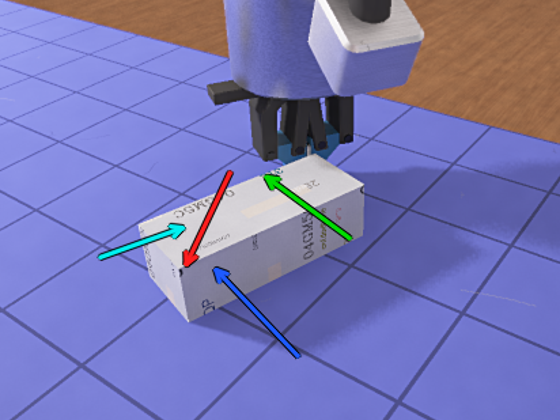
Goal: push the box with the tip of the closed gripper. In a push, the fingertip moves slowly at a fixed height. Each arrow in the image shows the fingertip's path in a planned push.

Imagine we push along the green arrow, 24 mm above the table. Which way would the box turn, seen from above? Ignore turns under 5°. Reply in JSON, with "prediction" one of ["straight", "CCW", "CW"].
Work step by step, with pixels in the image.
The push goes from (349, 238) to (266, 177).
In the image, it goes mostly left.
The center of mass is at (257, 230). Projected to the push's height, it's at (256, 213).
The push's line passes above the center of mass.
Pushing left, above the center of mass, turns it counterclockwise.
Answer: {"prediction": "CCW"}
